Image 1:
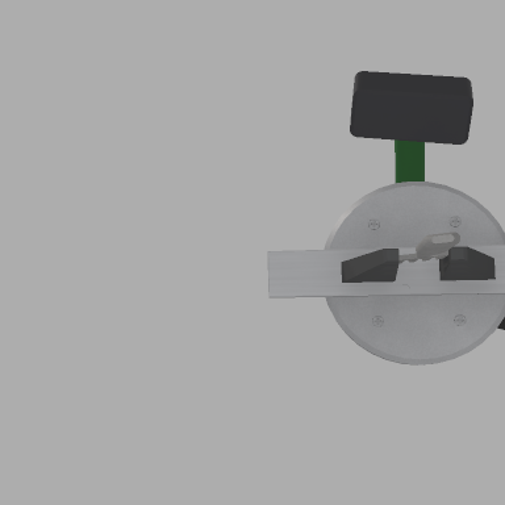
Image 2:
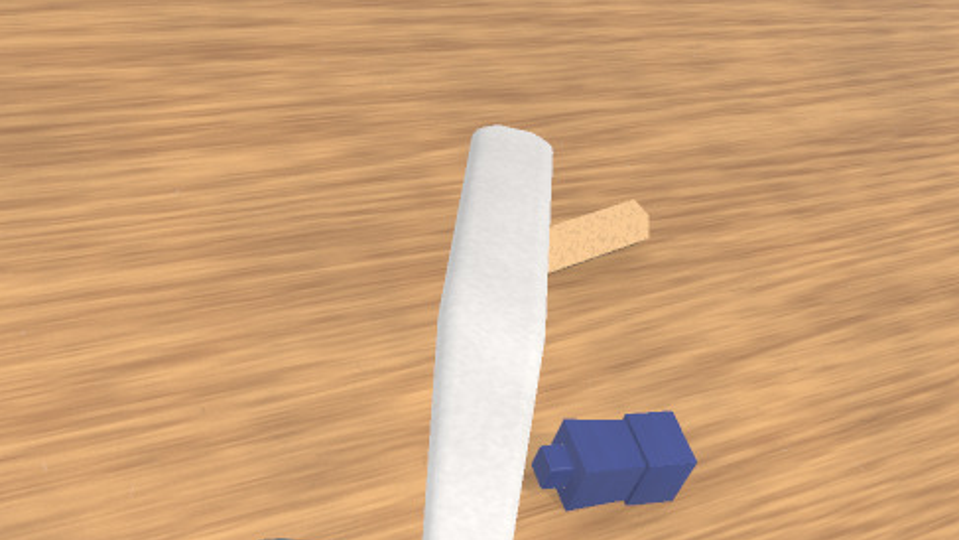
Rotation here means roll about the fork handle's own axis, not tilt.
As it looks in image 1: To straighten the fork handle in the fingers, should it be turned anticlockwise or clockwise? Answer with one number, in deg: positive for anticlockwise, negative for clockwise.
-5
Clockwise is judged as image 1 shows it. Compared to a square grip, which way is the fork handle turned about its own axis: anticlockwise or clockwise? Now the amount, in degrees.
anticlockwise, 5°
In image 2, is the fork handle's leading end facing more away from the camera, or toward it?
away
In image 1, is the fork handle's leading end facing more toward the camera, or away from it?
toward
